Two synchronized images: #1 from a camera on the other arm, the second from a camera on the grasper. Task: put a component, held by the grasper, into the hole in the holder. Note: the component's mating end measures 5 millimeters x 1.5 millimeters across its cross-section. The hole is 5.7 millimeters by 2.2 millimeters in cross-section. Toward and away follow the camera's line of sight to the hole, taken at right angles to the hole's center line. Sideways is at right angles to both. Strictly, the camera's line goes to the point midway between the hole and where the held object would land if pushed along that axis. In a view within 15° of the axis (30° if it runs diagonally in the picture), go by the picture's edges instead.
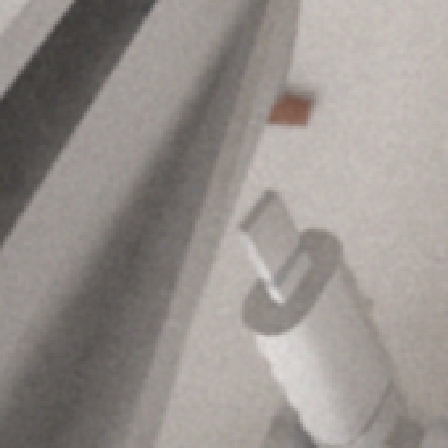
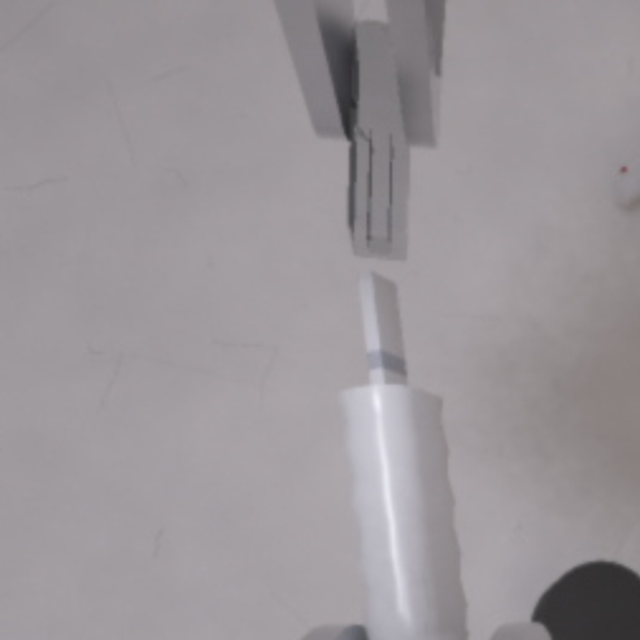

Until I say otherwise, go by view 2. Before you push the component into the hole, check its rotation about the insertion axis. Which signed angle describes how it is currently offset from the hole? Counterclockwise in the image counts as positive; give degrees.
+27°
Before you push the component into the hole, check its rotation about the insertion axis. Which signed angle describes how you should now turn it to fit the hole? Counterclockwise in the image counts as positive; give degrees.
-27°
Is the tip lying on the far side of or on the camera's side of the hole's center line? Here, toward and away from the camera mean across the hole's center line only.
Camera's side
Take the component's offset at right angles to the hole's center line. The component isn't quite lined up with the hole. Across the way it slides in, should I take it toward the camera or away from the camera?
away
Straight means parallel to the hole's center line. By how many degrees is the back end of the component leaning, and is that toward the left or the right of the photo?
8°, toward the right.
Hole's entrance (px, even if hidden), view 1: x=261, y=70
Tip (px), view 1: x=257, y=210
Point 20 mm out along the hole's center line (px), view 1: x=291, y=191
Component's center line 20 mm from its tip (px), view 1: x=314, y=321
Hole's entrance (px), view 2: x=378, y=246
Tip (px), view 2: x=377, y=278
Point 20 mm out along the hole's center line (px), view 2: x=373, y=426
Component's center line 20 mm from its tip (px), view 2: x=400, y=477
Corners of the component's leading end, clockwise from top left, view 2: x=356, y=272, x=370, y=269, x=396, y=283, x=383, y=286
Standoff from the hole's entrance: 7.3 mm
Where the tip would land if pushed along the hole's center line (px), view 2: x=379, y=207
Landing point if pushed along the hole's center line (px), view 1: x=243, y=162
